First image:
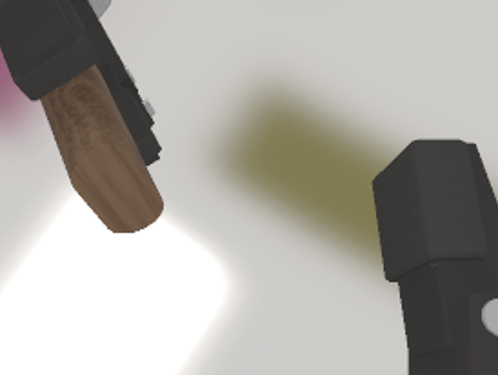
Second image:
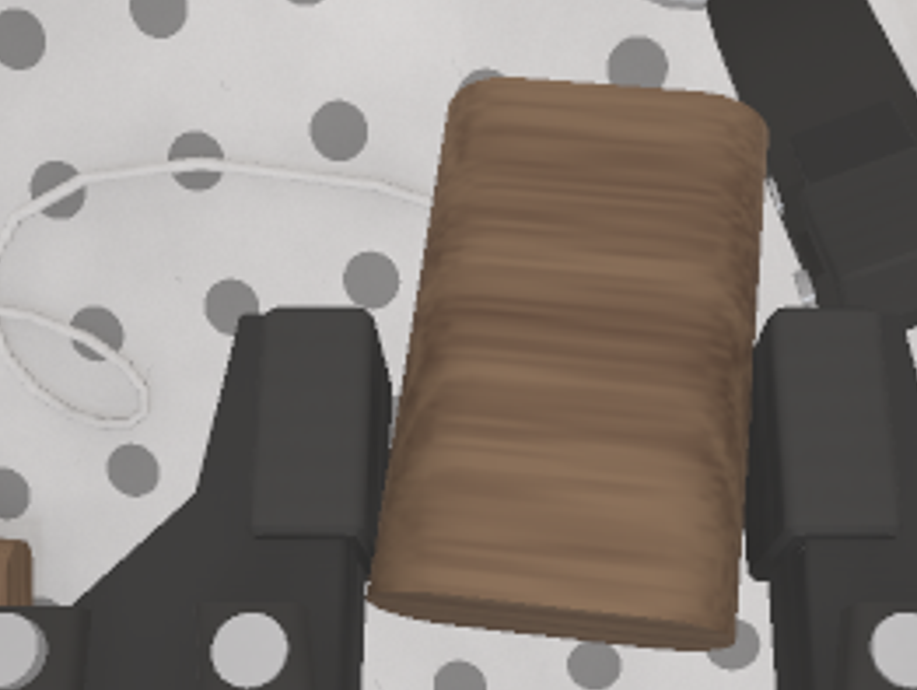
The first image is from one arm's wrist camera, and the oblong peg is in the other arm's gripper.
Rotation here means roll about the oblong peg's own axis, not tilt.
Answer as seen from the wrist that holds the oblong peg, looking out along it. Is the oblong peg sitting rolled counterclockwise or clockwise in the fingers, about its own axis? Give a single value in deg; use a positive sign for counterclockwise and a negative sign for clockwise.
+3
